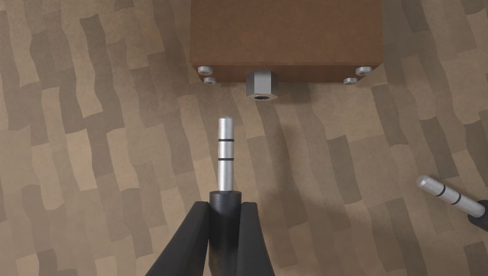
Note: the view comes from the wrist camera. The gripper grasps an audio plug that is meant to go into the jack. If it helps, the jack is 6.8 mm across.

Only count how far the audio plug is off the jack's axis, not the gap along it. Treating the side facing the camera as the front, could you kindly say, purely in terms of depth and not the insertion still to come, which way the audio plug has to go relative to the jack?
Toward the back
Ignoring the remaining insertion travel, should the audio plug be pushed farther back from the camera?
Yes.
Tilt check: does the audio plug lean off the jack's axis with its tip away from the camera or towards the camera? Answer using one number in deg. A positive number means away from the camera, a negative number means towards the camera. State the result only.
0
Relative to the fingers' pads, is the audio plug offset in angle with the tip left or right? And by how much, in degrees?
0 degrees
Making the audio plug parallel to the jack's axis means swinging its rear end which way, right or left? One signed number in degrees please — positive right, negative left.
0
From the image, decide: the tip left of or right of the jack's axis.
Left
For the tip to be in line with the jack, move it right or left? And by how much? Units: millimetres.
14.9 mm right
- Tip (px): (226, 117)
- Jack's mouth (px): (262, 97)
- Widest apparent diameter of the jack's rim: 15 px
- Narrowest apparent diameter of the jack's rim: 4 px
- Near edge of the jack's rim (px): (262, 96)
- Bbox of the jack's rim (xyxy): [254, 96, 269, 99]
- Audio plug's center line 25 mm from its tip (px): (225, 179)
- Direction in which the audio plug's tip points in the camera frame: [0.01, -1.00, 0.08]
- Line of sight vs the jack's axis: 77 degrees
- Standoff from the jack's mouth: 10.4 mm
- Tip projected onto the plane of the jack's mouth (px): (226, 91)
